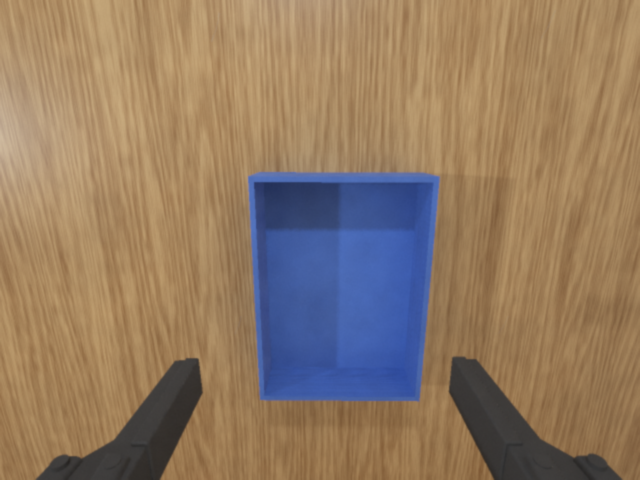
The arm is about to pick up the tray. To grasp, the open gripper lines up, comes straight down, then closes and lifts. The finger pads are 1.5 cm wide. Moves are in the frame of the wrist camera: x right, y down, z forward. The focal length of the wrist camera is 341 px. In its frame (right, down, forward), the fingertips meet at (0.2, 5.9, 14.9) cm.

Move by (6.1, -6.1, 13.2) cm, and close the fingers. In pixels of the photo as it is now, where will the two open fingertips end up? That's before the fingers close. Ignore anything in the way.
(330, 238) and (463, 237)

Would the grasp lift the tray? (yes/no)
yes
